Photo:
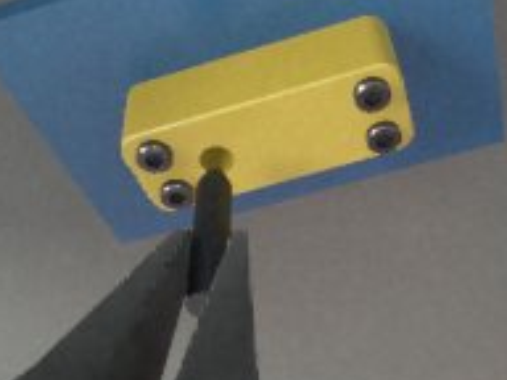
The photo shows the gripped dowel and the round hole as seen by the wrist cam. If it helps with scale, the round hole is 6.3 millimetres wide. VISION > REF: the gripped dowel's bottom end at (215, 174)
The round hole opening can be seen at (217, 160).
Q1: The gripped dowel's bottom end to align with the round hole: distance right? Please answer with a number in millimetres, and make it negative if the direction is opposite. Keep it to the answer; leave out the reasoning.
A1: 0
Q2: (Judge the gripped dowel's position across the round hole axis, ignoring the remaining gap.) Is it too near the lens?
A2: Yes
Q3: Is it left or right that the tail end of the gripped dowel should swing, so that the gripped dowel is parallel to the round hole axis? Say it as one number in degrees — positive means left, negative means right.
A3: -2
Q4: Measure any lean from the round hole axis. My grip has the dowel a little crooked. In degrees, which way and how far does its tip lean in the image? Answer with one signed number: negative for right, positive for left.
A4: -2°
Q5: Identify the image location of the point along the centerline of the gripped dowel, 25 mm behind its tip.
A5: (208, 286)
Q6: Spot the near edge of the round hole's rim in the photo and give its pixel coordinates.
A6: (217, 146)
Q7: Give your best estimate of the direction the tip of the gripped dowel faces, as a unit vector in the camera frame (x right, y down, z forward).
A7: [-0.07, -0.71, 0.70]
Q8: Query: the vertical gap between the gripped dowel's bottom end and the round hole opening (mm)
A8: 7 mm
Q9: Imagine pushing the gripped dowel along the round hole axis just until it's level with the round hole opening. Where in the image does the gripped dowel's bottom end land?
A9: (215, 148)
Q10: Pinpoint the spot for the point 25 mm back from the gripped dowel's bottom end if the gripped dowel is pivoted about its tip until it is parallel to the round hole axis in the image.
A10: (215, 290)
